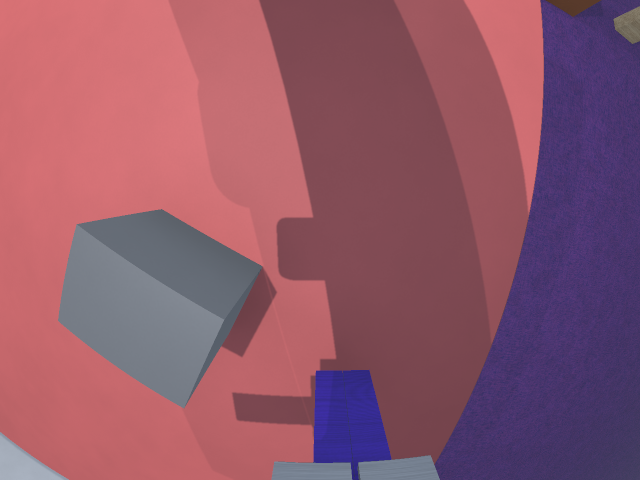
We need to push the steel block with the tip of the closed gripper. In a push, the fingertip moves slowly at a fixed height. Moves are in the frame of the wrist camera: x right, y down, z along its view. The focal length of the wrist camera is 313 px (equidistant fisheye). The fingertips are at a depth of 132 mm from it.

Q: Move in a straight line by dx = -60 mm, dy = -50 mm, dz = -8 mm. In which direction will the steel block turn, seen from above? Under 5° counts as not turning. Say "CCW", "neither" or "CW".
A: CCW
